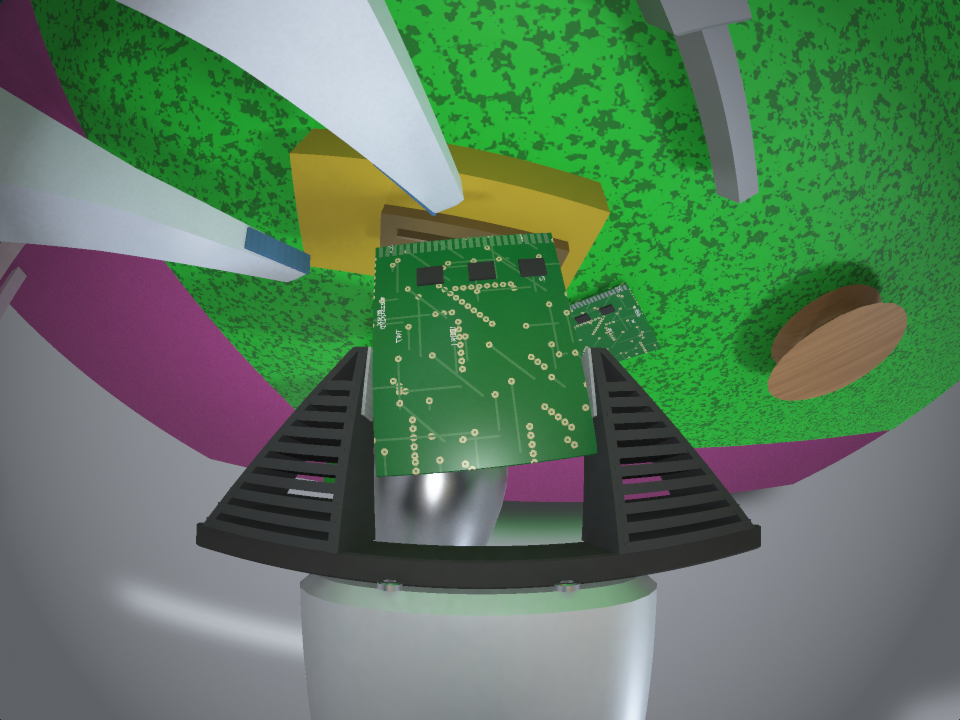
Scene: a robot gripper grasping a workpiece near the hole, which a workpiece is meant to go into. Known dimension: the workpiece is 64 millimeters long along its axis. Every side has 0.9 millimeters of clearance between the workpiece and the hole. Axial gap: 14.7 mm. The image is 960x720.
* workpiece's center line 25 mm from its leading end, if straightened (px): (454, 303)
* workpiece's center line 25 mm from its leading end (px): (471, 314)
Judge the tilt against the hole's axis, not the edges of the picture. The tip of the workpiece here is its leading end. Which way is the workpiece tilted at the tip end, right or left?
Left
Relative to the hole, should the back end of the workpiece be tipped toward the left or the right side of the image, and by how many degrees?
Toward the left side, 11 degrees
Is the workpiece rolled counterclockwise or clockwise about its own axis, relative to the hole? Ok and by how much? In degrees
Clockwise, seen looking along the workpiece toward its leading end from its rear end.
12 degrees counterclockwise
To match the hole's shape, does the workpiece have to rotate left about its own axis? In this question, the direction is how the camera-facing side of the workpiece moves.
no
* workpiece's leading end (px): (463, 239)
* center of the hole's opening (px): (472, 246)
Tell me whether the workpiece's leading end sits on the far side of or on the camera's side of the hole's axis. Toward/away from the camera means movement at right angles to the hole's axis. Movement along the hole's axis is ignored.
camera's side
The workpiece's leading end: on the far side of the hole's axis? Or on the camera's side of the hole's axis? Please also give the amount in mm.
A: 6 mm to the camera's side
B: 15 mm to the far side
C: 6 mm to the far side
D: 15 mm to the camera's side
D
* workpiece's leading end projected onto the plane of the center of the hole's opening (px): (468, 210)
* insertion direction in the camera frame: [0.07, -0.84, 0.53]
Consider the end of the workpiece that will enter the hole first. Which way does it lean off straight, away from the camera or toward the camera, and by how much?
Toward the camera, 11°
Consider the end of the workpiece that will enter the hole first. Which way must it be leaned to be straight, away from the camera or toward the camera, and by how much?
Away from the camera, 11°
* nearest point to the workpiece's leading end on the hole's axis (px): (469, 276)
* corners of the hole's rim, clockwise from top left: (397, 229), (547, 259), (544, 265), (396, 236)
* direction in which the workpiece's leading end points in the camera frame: [-0.10, -0.93, 0.35]
